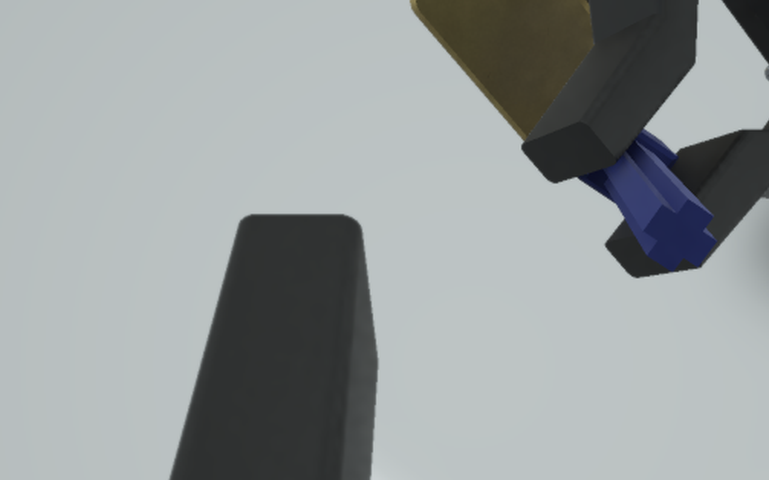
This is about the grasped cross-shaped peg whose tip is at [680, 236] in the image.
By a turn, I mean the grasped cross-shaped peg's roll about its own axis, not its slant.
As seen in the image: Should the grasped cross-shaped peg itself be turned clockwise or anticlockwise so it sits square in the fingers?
Clockwise
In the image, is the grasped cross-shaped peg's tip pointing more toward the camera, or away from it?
Toward
